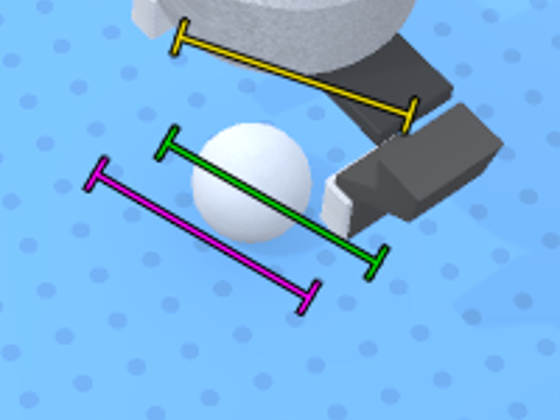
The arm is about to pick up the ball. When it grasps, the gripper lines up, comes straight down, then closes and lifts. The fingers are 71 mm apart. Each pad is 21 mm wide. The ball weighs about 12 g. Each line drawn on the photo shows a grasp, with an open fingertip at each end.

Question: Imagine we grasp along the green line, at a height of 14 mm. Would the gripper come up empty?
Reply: No.
